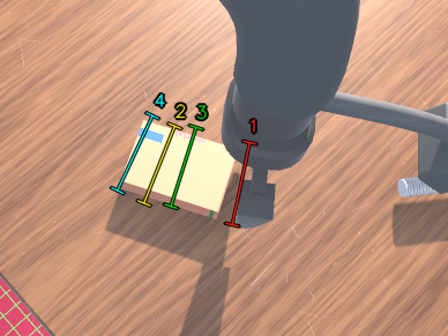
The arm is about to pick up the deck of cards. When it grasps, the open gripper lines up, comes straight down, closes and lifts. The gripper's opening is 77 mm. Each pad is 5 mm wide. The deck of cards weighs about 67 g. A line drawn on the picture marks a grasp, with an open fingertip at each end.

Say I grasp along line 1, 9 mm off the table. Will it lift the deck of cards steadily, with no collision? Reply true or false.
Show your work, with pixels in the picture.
Open fingertips: (232, 224) and (249, 142)
Way in: clear.
Between the pads: nothing. They close 6 mm to the side of it.
Answer: false
